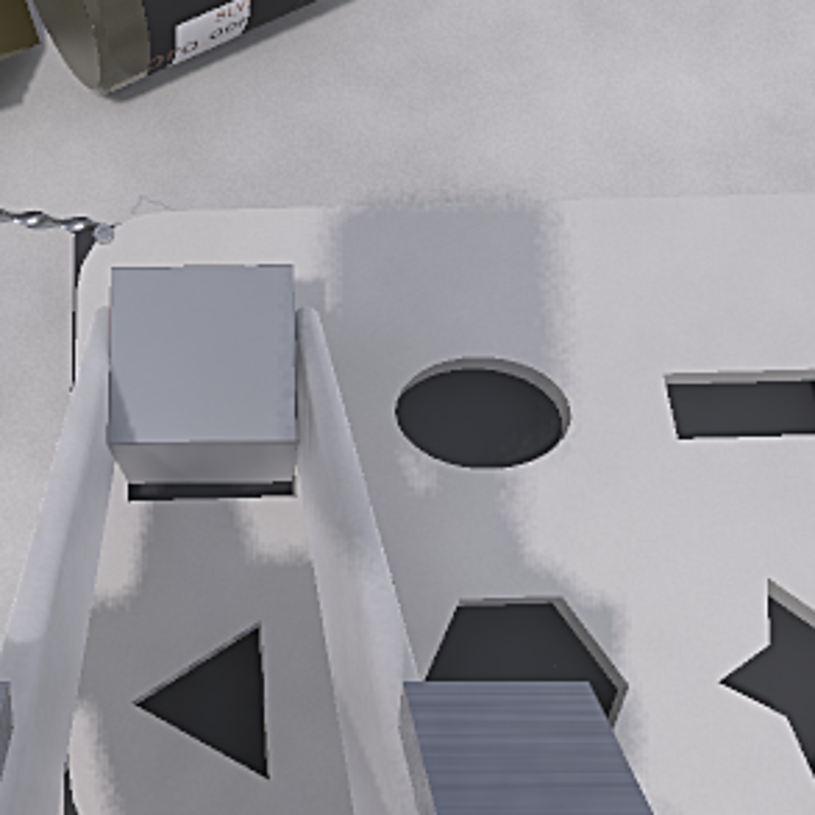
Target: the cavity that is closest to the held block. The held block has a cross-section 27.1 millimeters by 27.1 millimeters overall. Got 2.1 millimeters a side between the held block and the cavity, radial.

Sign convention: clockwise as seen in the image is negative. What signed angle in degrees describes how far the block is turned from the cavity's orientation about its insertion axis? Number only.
-2
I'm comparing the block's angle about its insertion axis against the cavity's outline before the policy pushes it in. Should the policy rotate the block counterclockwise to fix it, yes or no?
Yes.
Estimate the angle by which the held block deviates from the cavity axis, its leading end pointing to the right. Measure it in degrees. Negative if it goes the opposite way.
2
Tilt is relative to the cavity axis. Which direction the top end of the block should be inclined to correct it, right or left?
It should be inclined to the right.
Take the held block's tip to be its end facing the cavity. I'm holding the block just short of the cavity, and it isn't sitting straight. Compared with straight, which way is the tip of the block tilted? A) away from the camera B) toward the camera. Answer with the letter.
A
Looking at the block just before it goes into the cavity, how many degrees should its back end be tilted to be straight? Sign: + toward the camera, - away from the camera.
-7°
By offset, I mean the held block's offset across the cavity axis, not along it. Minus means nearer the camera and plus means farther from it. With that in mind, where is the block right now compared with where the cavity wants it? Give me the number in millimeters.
-6 mm
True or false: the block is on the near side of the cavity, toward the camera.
True
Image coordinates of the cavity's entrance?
(209, 420)
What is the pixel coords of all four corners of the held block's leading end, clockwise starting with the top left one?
(131, 330), (287, 328), (291, 482), (129, 483)
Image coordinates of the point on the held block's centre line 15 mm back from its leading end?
(206, 379)
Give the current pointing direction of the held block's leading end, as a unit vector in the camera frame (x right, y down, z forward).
[0.04, 0.28, 0.96]
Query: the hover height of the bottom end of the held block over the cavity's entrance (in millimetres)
22
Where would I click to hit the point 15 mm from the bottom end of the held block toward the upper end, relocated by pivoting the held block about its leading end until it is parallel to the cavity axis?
(210, 368)
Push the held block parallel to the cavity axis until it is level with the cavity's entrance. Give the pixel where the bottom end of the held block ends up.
(209, 448)
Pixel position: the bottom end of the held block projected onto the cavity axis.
(210, 374)
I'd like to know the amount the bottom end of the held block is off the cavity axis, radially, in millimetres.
6
